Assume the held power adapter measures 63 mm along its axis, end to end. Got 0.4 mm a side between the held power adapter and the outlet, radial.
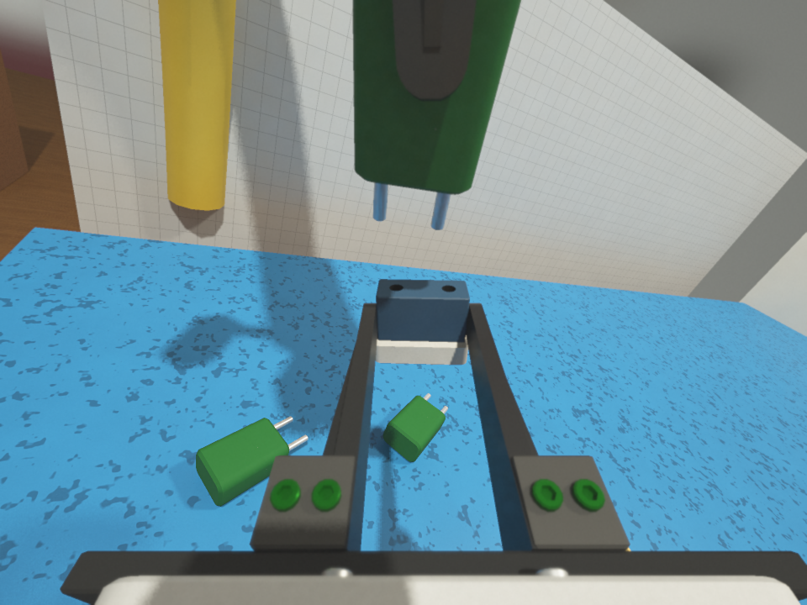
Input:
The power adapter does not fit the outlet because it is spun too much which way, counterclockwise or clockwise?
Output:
clockwise
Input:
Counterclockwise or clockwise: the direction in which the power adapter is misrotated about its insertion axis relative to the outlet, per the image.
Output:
clockwise
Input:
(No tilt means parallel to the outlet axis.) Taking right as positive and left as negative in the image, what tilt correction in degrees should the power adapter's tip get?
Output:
6°
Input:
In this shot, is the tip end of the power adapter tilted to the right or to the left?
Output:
It's tilted to the left.
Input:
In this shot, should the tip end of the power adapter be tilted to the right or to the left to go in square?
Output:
It should be tilted to the right.
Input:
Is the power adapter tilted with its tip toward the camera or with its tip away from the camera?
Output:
It's tilted 17° with its tip away from the camera.
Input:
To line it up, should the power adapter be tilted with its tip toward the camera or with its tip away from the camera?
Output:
Tilt it 17° with its tip toward the camera.
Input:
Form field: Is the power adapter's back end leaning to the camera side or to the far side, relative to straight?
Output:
The back end leans 17° to the camera side.
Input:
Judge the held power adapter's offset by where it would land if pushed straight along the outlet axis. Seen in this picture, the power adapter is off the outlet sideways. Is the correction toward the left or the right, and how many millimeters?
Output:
Toward the right, 5 mm
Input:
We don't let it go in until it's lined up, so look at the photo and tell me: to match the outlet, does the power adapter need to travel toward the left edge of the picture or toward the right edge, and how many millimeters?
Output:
Toward the right edge, 5 mm
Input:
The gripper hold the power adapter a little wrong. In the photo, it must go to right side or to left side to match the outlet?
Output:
Right side
